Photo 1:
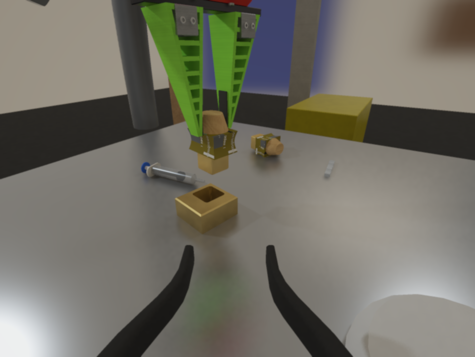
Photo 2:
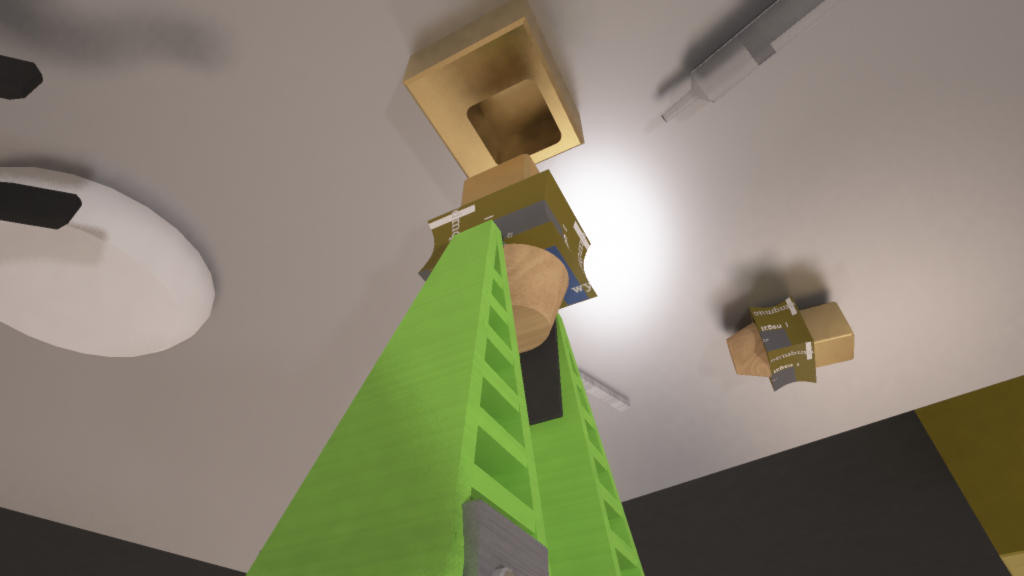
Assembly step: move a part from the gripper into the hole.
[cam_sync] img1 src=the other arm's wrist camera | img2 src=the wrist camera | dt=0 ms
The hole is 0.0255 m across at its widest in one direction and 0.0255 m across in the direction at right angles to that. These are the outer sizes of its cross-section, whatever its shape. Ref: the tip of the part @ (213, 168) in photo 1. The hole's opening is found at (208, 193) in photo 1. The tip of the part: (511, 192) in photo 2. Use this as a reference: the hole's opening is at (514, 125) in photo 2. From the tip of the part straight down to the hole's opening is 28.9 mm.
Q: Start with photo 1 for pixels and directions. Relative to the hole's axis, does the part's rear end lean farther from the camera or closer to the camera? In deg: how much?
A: 1° closer
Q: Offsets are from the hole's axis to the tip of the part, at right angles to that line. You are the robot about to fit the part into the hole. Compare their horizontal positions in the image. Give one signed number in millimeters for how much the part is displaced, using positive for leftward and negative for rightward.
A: -6.4 mm
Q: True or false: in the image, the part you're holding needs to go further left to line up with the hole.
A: True
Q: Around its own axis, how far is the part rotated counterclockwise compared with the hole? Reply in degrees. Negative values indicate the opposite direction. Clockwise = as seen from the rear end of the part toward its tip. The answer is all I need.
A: +1
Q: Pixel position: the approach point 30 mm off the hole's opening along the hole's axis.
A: (206, 167)
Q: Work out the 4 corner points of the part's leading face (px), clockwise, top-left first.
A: (198, 168), (214, 162), (228, 168), (212, 175)
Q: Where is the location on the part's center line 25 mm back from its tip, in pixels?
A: (212, 144)
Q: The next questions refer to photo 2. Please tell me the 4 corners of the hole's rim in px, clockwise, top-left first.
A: (462, 110), (532, 75), (564, 140), (499, 168)
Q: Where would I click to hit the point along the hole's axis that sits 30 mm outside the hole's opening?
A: (515, 176)
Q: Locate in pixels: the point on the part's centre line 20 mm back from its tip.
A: (510, 235)
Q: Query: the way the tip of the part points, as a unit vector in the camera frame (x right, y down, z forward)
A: [0.01, -0.73, 0.68]
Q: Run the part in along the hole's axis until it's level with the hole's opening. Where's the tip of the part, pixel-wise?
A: (511, 142)
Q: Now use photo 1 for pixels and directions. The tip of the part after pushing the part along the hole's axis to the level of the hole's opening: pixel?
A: (214, 193)
